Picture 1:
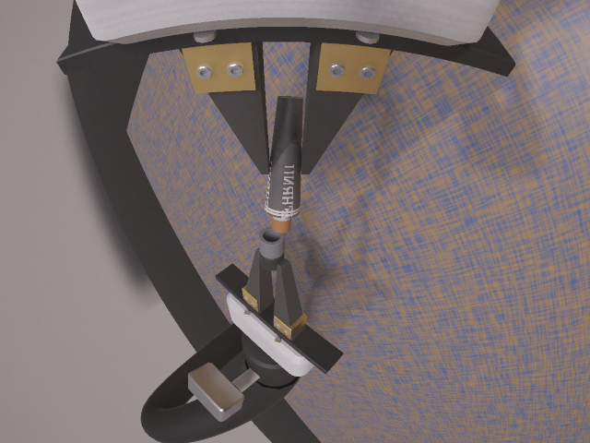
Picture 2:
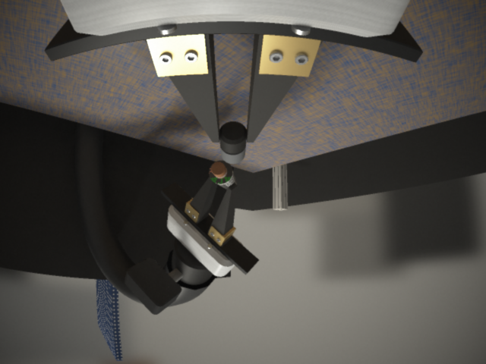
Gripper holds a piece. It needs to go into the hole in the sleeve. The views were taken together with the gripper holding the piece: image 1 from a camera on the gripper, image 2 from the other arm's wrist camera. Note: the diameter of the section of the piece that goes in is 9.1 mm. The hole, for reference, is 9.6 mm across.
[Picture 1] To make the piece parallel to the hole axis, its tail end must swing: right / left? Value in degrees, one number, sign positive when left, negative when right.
2
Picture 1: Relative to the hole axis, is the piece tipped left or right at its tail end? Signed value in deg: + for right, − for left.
2
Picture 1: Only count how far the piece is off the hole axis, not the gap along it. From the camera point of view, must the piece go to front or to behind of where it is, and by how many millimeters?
To behind, 9.1 mm
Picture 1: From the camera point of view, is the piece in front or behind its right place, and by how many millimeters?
In front, 9.1 mm
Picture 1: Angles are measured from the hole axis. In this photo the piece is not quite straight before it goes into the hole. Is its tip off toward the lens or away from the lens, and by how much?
Toward the lens, 13°
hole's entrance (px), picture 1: (271, 235)
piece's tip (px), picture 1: (281, 228)
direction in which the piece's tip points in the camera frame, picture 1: [-0.08, 0.87, 0.50]
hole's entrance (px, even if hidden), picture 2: (233, 153)
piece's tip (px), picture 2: (217, 168)
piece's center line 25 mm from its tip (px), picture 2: (224, 176)
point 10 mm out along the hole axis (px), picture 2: (233, 160)
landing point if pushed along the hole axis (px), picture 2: (216, 158)
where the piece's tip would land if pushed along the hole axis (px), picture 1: (280, 247)
